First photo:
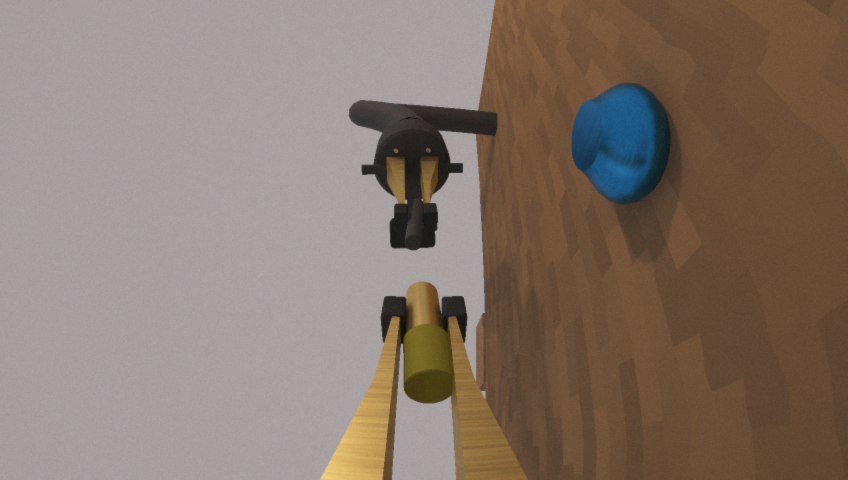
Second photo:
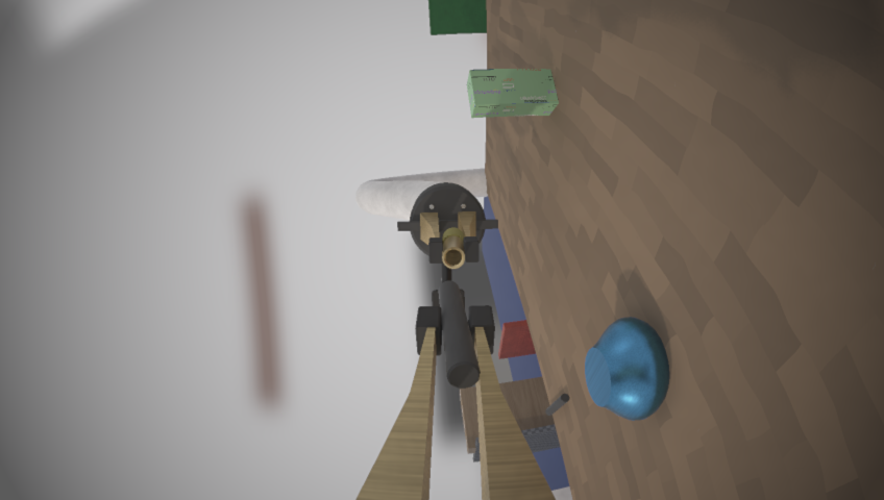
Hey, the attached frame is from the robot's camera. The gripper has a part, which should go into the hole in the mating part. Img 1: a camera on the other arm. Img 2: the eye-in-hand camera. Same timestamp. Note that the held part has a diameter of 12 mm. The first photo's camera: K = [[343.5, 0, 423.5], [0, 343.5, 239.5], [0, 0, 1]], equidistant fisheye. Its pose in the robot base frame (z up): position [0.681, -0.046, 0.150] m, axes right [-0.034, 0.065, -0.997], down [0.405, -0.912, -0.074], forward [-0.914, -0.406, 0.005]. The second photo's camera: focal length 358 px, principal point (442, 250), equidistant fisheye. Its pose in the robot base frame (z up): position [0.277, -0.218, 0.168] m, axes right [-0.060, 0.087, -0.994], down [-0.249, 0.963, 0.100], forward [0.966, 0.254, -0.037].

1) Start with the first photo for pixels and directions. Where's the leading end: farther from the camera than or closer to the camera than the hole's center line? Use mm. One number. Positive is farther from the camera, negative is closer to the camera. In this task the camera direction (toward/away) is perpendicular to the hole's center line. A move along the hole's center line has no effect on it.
-0.3
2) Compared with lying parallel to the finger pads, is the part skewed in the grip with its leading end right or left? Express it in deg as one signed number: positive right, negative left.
-4
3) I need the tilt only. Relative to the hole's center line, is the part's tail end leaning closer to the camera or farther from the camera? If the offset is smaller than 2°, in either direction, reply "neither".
neither
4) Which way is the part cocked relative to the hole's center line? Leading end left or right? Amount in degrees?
4° left
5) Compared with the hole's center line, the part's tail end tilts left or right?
Right
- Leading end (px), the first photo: (413, 243)
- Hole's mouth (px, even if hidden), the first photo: (421, 295)
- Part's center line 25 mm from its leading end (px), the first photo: (414, 229)
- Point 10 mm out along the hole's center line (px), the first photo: (420, 285)
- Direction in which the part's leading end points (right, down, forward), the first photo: [-0.02, 0.42, -0.91]
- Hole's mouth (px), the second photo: (453, 257)
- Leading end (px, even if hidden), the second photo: (448, 290)
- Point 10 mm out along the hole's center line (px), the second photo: (453, 261)
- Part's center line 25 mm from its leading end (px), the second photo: (452, 308)
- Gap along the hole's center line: 64.8 mm
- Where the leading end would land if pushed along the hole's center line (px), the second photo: (449, 258)
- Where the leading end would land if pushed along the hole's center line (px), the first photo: (416, 295)
